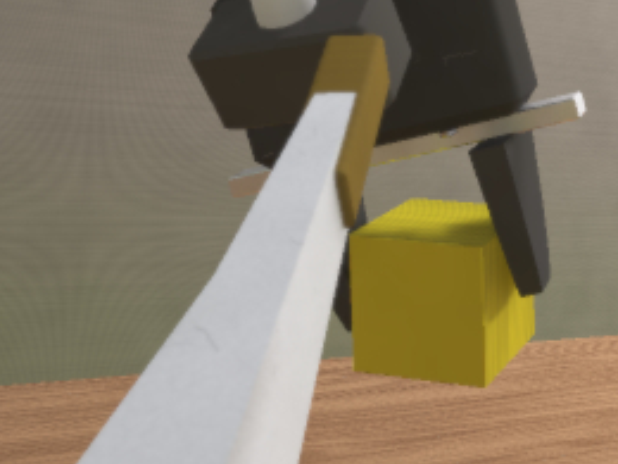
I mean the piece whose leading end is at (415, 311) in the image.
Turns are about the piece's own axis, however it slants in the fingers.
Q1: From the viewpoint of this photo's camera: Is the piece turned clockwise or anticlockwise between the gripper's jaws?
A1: clockwise
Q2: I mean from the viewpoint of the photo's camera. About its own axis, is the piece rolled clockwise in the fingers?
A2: yes
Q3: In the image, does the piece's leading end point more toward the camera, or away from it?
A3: toward
